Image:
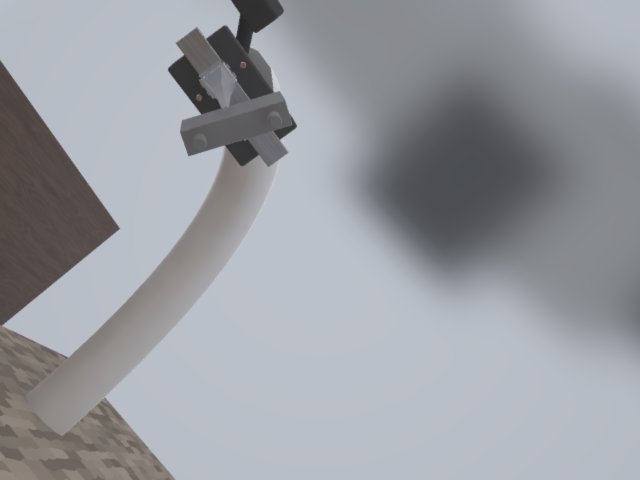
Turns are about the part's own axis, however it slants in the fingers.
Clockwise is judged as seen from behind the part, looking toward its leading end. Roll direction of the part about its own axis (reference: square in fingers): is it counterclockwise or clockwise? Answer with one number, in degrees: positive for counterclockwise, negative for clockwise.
19
